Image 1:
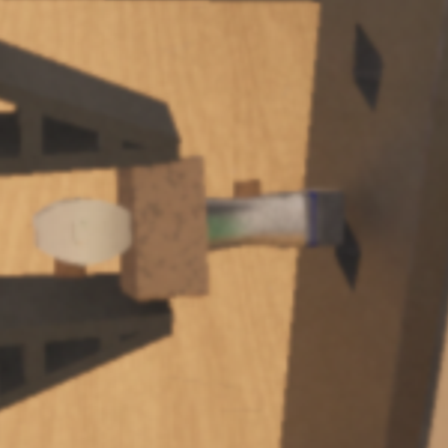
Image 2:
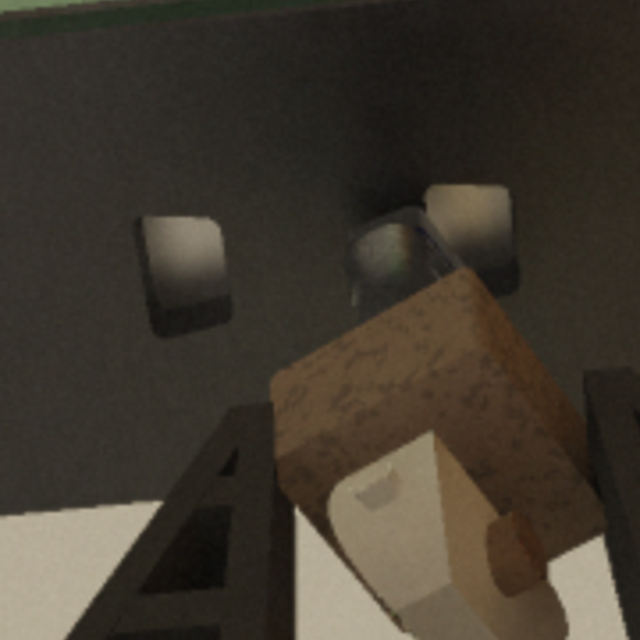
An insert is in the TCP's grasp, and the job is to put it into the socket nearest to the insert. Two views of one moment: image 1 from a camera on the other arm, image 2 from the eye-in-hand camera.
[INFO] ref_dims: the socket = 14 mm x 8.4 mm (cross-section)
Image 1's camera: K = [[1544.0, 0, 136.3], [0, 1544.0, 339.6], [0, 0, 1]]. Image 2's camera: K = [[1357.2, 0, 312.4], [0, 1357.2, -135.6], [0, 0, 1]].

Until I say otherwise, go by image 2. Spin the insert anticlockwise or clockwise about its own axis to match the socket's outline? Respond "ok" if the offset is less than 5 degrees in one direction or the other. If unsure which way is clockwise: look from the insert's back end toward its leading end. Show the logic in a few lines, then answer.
Across its leading end, its midline runs from [382, 281] to [447, 243]
Matched to the socket, that would run from [376, 266] to [453, 258]
So it's rolled about 27° anticlockwise
So: clockwise
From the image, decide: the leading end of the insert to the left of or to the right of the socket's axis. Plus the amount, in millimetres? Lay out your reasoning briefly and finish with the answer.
Leading end at [414, 262], socket at [474, 244]
Gap along the axis ≈ 2.6 mm
Pushed straight in, it lands at [413, 246]
Its miss has a component of 60.8 px to the left
Scale that way ≈ 10.36 px/mm
Offset = 60.8 / 10.36 = 5.9 mm
So: left, 5.9 mm
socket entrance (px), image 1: [346, 250]
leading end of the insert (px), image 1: [333, 217]
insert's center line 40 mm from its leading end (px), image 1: [53, 230]
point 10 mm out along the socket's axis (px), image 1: [278, 253]
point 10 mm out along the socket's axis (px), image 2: [486, 308]
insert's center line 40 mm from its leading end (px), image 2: [455, 610]
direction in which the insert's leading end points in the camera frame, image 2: [0.00, -0.30, 0.95]
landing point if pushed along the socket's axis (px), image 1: [351, 216]
